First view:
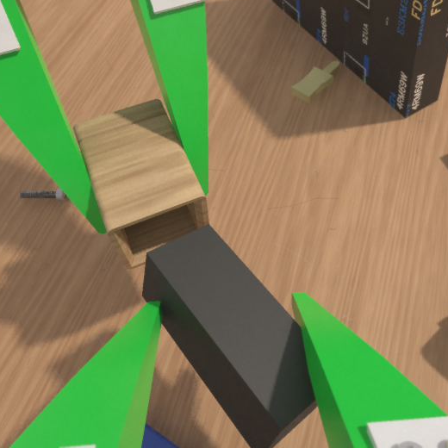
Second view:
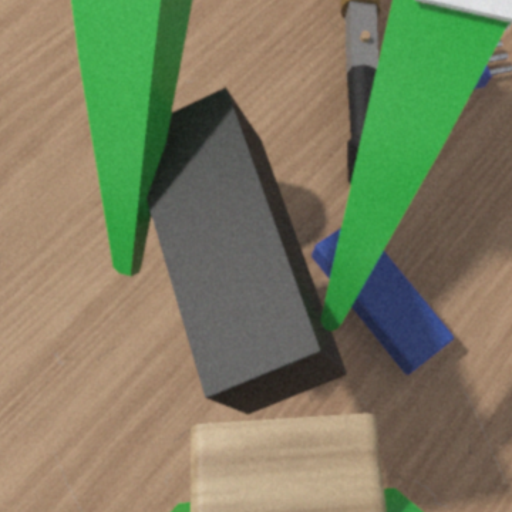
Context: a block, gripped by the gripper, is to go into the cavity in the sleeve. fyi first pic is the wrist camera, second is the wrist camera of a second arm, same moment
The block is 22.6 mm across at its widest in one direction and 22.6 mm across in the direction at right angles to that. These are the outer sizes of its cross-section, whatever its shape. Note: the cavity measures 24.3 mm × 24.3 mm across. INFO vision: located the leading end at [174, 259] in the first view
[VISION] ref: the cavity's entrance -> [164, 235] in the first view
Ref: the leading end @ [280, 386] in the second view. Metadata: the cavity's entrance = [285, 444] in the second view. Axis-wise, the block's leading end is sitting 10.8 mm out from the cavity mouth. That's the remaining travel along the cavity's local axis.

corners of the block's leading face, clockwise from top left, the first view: [146, 252], [208, 223], [198, 265], [141, 295]
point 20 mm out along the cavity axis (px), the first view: [185, 287]
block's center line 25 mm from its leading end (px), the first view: [221, 318]
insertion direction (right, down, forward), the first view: [-0.41, -0.78, 0.46]
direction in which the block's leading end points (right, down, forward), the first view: [-0.63, -0.63, 0.45]
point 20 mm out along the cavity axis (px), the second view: [279, 347]
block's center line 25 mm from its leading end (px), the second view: [243, 272]
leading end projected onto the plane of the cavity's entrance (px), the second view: [283, 440]
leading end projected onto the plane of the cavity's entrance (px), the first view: [163, 231]

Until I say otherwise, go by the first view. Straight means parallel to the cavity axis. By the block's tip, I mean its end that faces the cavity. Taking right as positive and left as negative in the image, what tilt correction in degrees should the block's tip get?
15°

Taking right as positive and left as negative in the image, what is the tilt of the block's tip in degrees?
-15°

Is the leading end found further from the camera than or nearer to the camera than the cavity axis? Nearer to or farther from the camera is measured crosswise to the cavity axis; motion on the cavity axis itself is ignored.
nearer

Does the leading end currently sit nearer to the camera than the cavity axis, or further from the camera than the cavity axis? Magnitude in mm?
3 mm nearer

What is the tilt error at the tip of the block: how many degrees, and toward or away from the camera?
4° away from the camera

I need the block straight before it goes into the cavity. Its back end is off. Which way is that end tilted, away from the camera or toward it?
Toward the camera.

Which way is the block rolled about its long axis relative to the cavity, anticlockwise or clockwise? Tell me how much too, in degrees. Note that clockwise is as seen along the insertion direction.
18° clockwise

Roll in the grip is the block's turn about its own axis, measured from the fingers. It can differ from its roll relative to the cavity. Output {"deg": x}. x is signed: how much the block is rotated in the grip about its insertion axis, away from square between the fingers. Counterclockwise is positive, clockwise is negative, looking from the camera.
{"deg": -15}
